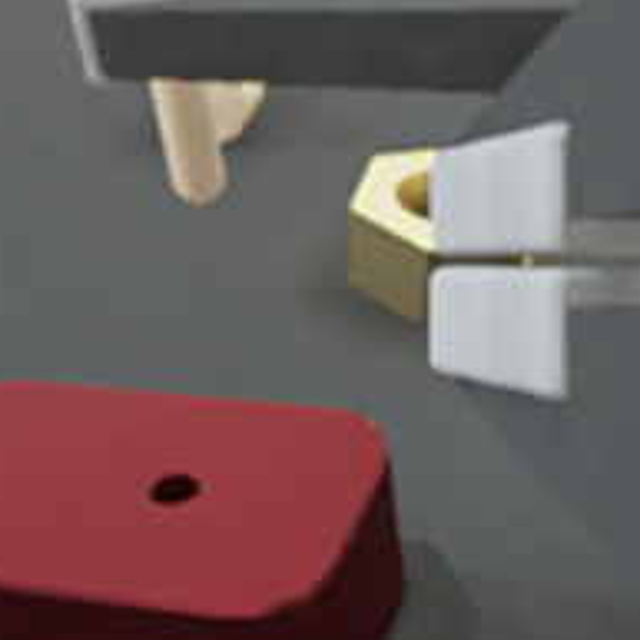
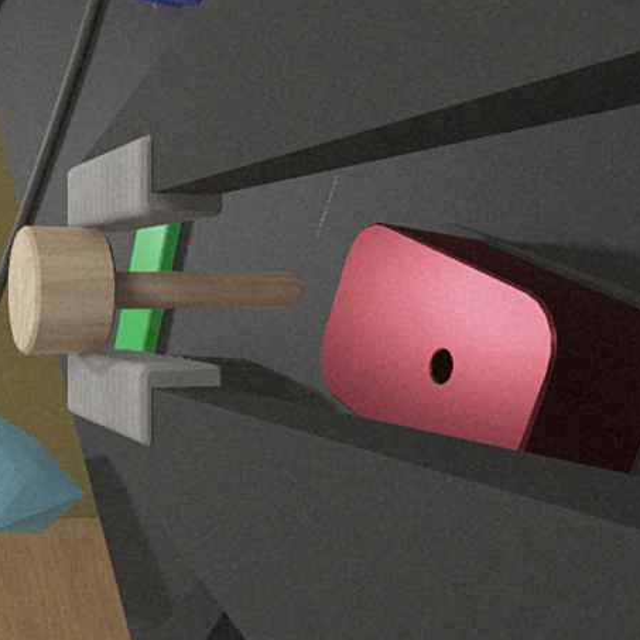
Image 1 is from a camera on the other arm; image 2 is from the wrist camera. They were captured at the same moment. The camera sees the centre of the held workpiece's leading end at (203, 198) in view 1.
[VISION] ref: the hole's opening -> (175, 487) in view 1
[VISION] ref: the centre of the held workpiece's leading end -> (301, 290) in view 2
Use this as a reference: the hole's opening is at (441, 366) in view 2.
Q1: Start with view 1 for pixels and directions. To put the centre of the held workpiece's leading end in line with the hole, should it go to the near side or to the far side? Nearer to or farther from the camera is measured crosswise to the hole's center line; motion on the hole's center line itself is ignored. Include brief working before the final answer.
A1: View 1: tip at (203, 198), hole at (175, 487)
View 2: tip at (301, 290), hole at (441, 366)
Let g be the gap along the axis, d the offset away from view 1's camera, and s the offset to the right in view 1
s ≈ 8.3 mm
In view 1 it looks 26.3 mm out along the axis: 0.8 g + 0.61 d - 0.02 s = 26.3
In view 2 it looks -7.7 mm across the axis (down is positive): -0.98 d - 0.19 s = -7.7
Solving: g = 28.3 mm, d = 6.2 mm
Answer: Near side
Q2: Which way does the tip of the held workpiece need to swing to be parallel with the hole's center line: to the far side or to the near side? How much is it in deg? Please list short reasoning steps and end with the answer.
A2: If it were straight, the held workpiece would be seen about 63° from end-on
It's seen about 55° from end-on
Its rear end leans 63 - 55 = 8° to the near side, so its tip points to the far side
Answer: Near side, 8°
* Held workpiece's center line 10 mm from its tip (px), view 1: (185, 110)
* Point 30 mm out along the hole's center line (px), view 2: (260, 342)
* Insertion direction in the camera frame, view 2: [0.95, 0.13, 0.28]
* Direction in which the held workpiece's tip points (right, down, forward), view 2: [0.96, 0.00, 0.29]
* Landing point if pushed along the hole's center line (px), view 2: (478, 316)
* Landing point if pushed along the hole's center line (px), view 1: (247, 434)
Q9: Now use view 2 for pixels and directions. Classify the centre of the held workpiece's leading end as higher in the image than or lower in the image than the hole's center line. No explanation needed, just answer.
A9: Higher
